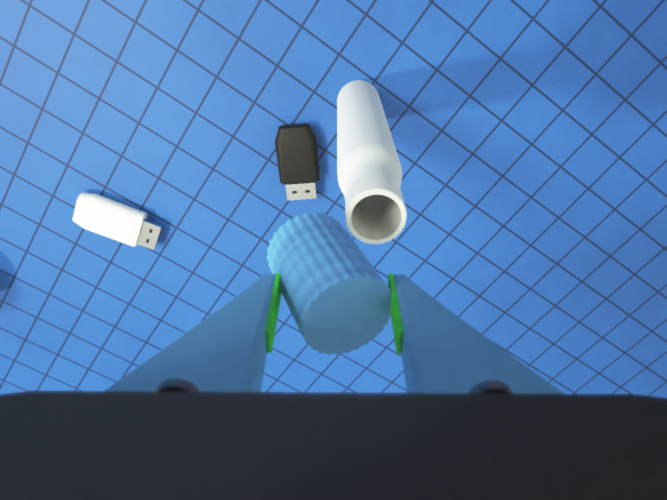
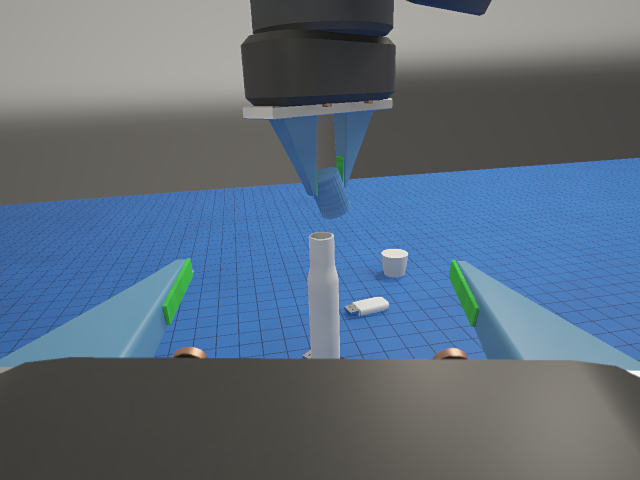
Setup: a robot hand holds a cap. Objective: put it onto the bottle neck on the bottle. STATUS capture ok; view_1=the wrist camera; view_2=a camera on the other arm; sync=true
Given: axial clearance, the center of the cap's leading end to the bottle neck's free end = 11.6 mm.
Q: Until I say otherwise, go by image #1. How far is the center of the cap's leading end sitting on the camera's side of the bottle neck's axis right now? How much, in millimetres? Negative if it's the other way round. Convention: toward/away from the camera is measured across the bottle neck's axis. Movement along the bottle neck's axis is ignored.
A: -2
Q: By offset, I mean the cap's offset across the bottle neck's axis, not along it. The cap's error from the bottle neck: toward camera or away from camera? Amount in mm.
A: Away from camera, 2 mm.
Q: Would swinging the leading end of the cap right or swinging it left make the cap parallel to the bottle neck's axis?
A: right
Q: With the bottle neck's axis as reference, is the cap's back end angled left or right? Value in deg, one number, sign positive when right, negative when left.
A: 21
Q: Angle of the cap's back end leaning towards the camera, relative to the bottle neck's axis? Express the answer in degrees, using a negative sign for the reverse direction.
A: -6
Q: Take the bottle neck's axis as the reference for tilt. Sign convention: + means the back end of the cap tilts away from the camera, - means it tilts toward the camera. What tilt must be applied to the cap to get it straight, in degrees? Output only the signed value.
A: -6
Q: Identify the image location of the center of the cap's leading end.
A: (307, 248)
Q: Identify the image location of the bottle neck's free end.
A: (376, 217)
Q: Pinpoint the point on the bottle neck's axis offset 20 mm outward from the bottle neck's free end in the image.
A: (382, 258)
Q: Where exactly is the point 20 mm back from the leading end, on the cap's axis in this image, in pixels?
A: (339, 301)
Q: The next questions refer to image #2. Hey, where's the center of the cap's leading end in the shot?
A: (336, 210)
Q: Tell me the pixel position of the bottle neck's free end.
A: (321, 235)
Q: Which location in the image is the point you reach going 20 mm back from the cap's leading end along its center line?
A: (325, 182)
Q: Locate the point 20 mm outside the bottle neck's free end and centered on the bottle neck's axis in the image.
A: (320, 202)
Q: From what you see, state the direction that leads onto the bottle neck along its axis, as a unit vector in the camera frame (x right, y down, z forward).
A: [0.04, 0.94, 0.33]
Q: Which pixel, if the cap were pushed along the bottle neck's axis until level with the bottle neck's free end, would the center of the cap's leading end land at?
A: (336, 228)
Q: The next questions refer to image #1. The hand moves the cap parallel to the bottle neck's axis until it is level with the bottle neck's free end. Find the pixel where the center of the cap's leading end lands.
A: (309, 226)
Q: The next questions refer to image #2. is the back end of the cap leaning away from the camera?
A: no
